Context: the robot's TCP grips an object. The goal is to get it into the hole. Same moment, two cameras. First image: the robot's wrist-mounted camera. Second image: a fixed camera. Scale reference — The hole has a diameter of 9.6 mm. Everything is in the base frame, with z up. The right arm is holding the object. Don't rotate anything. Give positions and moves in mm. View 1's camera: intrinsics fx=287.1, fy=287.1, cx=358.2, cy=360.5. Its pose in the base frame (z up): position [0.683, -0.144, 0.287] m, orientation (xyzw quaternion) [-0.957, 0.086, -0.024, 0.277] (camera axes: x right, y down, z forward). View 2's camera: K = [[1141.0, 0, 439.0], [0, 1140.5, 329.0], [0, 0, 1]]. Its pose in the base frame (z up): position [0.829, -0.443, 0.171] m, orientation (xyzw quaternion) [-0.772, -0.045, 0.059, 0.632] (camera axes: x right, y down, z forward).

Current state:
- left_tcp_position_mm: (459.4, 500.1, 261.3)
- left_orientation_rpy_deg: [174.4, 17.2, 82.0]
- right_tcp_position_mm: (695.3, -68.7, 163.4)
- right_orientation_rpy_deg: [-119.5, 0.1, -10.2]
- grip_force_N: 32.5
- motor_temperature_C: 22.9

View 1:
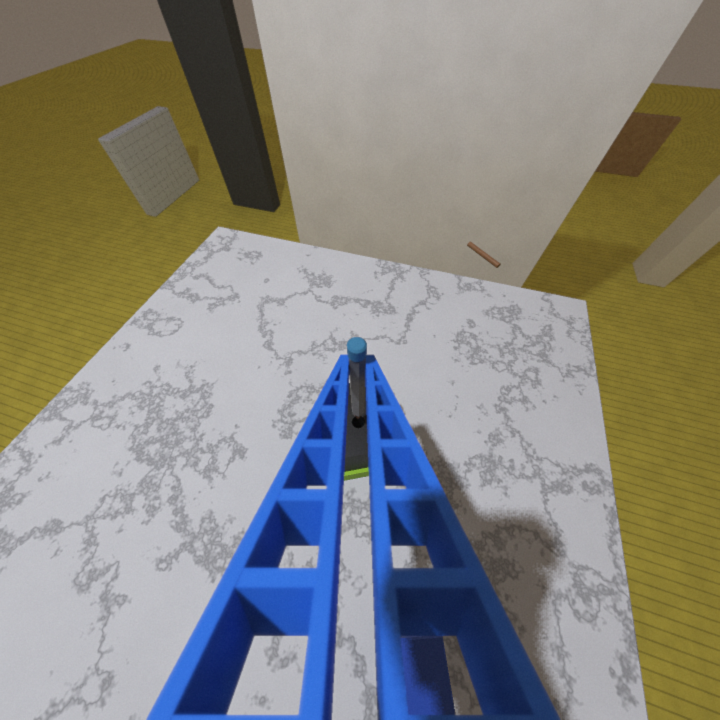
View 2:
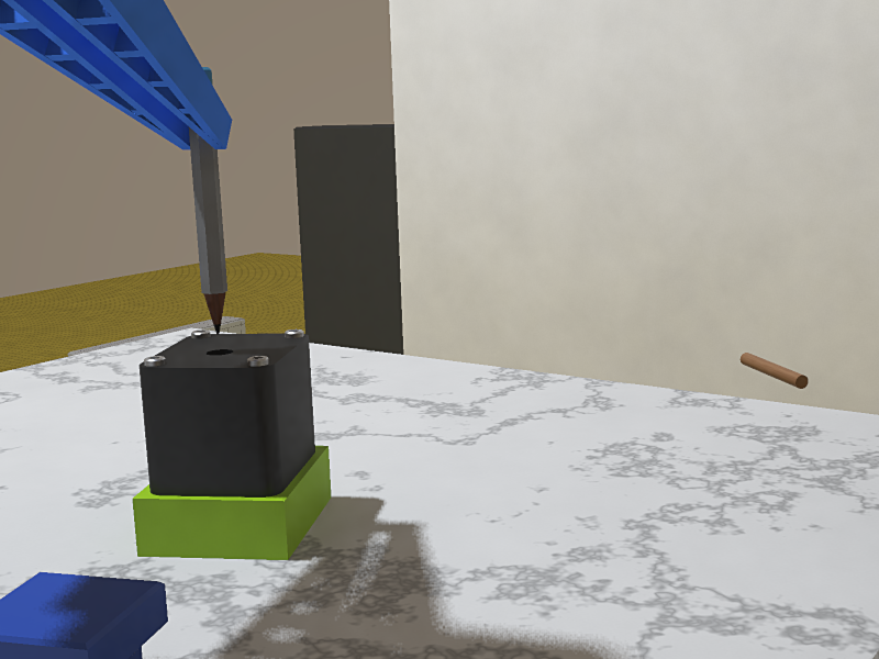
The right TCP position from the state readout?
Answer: (695.3, -68.7, 163.4)
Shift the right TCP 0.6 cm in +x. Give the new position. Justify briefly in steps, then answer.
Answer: Now at (695.3, -68.7, 163.4)
Move by (6.0, 0.0, 0.0)
x: 695.3 + 6.0 = 701.3
y: -68.7 + 0.0 = -68.7
z: 163.4 + 0.0 = 163.4
Answer: (701.3, -68.7, 163.4)
